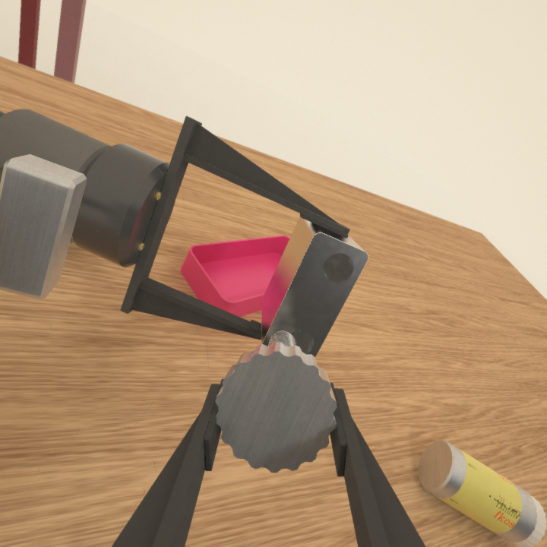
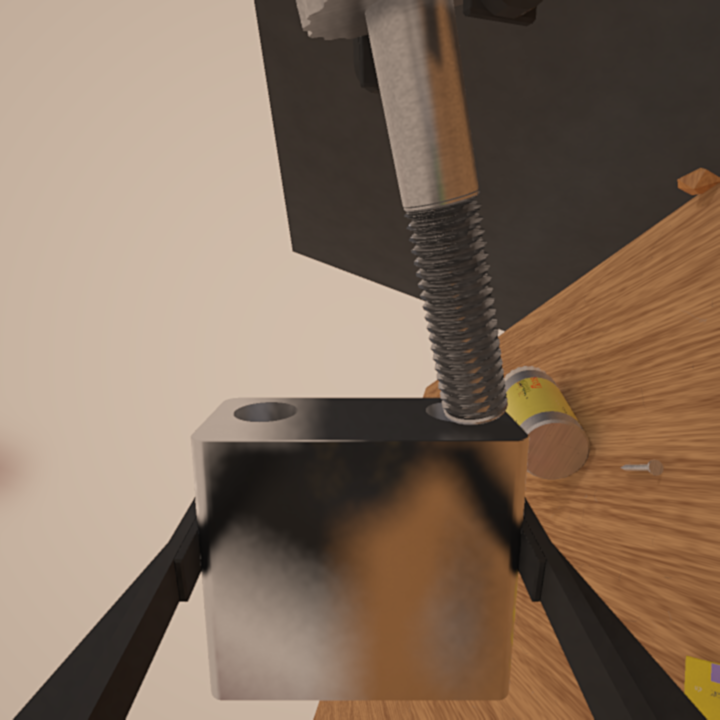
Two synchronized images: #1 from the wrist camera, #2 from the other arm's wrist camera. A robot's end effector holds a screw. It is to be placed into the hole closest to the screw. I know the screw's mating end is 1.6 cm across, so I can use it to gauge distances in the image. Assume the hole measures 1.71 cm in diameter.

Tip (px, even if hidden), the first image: [282, 343]
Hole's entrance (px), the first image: [299, 343]
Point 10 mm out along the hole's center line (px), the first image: [301, 352]
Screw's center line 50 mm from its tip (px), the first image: [280, 368]
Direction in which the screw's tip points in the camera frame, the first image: [0.05, -0.02, 1.00]
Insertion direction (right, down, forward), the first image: [-0.03, -0.31, 0.95]
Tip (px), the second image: [475, 408]
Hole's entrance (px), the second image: [457, 411]
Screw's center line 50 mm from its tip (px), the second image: [440, 200]
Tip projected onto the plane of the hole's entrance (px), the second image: [474, 425]
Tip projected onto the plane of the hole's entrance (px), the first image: [282, 340]
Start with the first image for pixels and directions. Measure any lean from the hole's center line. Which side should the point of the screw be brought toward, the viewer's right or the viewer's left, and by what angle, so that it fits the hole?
The viewer's left, 2°
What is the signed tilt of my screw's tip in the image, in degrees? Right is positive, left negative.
2°
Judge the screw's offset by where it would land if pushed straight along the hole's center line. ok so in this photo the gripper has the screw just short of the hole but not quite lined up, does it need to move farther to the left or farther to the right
farther to the right
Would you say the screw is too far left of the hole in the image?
Yes
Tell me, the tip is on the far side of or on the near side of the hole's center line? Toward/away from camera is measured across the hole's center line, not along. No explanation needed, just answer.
Near side
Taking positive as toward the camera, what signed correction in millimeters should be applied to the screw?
-3.9 mm
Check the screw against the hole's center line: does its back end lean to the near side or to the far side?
Near side
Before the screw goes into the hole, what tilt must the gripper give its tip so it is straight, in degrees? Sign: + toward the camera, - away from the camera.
+17°
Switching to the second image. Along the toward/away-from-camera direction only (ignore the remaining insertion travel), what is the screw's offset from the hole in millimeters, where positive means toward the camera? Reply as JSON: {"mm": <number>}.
{"mm": 9.8}
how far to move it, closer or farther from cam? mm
farther, 9.8 mm
